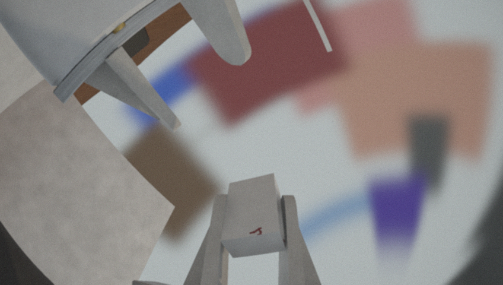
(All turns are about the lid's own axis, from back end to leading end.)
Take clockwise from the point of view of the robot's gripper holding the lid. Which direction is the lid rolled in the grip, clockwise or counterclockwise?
counterclockwise
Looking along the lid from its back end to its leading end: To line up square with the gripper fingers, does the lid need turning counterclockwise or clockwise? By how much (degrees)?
clockwise, 17.6 deg
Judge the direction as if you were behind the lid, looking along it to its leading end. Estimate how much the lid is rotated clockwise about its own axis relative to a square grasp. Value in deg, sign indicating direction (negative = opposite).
-17.6
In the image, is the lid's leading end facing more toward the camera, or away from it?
away
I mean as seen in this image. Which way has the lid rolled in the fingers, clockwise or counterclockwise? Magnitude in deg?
counterclockwise, 17.6 deg
